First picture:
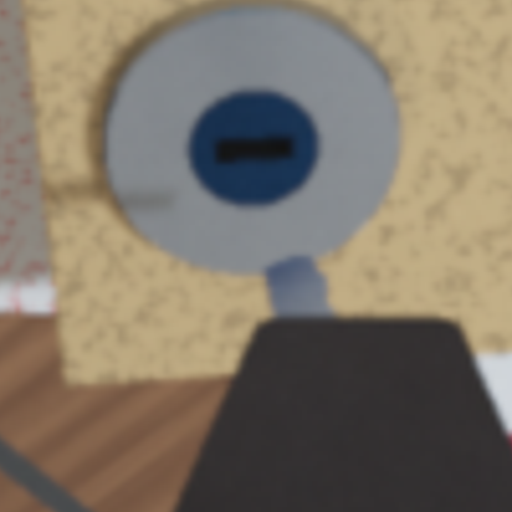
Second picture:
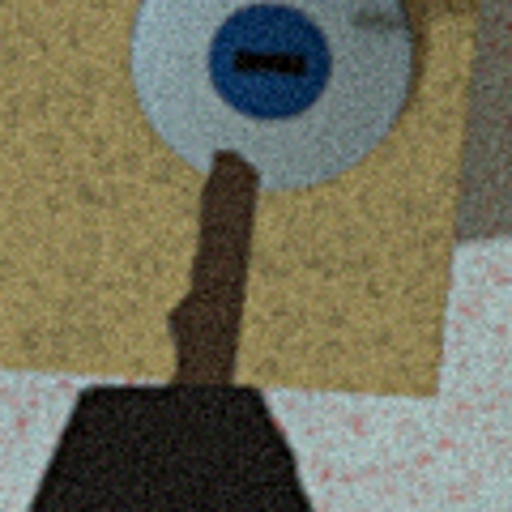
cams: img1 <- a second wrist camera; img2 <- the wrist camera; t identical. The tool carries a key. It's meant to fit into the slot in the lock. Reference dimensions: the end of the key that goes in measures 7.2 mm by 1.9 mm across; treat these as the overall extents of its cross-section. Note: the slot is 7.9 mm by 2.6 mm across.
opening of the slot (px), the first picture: (254, 149)
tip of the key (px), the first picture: (301, 266)
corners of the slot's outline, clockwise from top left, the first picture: (213, 139), (293, 135), (294, 158), (214, 163)
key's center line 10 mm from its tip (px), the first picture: (311, 301)
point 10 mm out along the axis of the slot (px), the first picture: (262, 199)
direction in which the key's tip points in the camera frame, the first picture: [-0.11, -0.39, 0.91]
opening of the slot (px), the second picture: (269, 63)
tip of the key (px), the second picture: (224, 157)
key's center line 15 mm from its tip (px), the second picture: (209, 266)
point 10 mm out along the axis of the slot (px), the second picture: (261, 102)
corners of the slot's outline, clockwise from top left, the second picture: (232, 49), (307, 52), (306, 76), (231, 73)
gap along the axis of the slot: 22.6 mm
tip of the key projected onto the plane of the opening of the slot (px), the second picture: (246, 62)
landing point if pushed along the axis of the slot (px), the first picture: (278, 146)
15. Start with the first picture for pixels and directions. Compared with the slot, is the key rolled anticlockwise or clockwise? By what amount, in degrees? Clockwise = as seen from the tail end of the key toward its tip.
0°
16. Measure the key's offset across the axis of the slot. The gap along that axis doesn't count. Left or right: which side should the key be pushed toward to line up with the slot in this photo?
left
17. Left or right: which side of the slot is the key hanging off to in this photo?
right
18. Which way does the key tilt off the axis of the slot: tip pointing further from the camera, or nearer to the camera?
further
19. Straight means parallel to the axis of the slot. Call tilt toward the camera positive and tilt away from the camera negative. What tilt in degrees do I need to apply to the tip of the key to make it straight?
+14°
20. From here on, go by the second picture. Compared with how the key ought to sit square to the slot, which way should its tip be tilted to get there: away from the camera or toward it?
Away from the camera
